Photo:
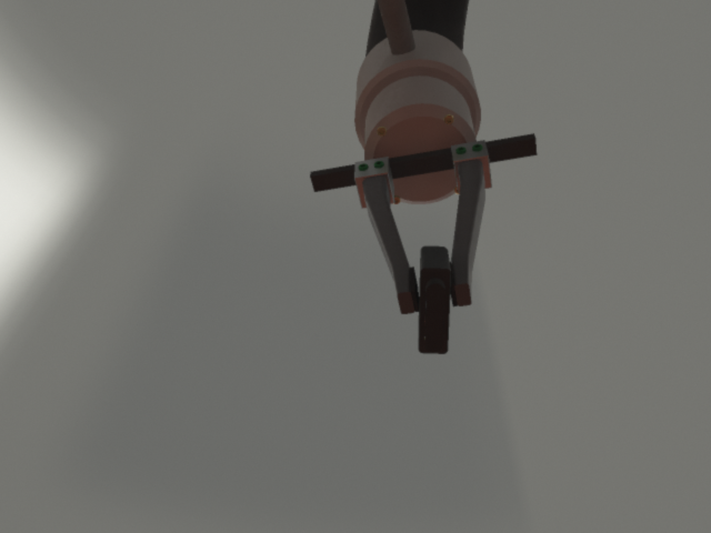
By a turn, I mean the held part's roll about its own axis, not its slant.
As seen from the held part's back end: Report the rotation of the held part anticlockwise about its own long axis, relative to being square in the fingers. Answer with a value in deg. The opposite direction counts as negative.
11

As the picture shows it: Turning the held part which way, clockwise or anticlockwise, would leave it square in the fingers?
anticlockwise
